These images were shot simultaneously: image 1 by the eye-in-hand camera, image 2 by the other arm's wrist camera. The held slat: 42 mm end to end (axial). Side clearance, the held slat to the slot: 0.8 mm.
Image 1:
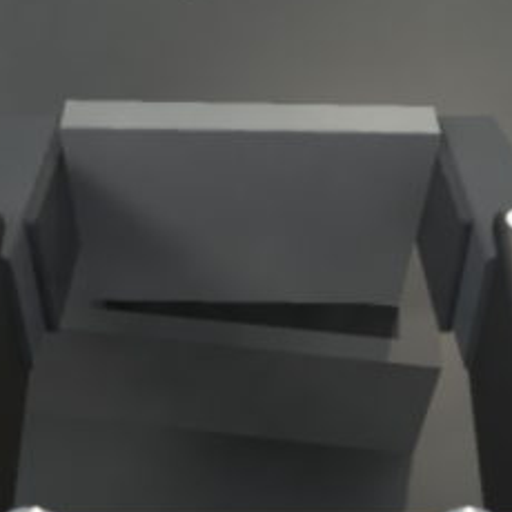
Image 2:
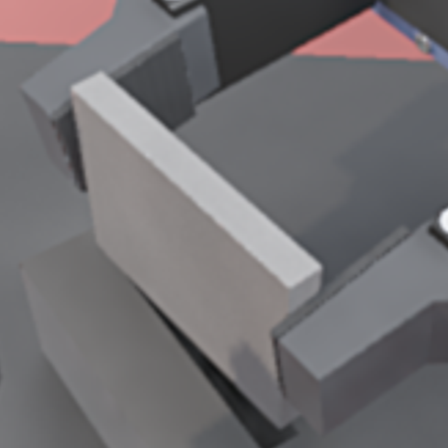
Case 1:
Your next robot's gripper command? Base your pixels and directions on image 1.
Roll the held slat 6° clockwise, as seen from its upper end. Then push it straight in.
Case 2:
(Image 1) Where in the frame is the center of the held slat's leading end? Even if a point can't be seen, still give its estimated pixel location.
(245, 288)
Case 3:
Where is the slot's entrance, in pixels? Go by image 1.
(245, 307)
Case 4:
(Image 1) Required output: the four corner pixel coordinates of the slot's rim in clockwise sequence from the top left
(100, 276), (399, 306), (399, 340), (90, 308)
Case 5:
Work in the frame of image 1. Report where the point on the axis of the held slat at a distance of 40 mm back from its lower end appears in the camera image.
(250, 125)
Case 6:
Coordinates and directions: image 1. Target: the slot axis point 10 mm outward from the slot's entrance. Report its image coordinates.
(246, 273)
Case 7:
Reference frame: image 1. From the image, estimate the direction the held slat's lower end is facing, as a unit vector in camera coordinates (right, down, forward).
[-0.02, 0.71, 0.70]
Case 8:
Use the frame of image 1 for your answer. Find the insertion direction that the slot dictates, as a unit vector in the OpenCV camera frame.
[-0.02, 0.71, 0.70]
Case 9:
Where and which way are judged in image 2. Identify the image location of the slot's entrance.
(198, 337)
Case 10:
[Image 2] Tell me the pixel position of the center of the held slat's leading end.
(196, 323)
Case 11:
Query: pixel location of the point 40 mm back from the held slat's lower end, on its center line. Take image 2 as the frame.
(188, 178)
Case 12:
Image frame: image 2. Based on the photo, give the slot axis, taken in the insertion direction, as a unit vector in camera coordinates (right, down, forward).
[-0.03, 0.58, 0.82]
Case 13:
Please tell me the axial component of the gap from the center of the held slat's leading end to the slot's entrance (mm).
5 mm
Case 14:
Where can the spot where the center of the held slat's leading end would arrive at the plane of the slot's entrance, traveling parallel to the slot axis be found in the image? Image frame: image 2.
(197, 338)
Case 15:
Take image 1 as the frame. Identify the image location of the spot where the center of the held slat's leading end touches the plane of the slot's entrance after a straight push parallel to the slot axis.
(244, 305)
